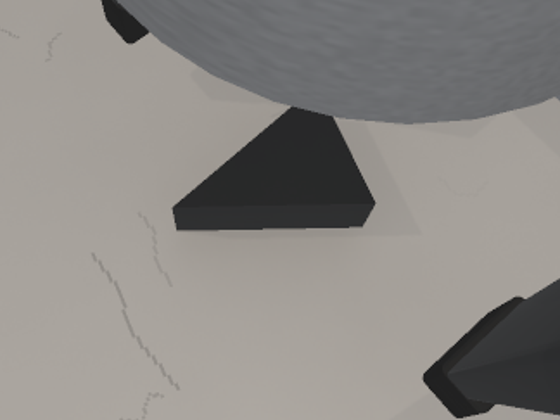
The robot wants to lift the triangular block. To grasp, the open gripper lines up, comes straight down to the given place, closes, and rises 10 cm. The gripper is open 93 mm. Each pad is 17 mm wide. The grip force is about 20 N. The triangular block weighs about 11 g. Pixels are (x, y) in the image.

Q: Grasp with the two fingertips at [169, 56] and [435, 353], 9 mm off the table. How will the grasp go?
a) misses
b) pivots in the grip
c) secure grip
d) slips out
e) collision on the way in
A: c
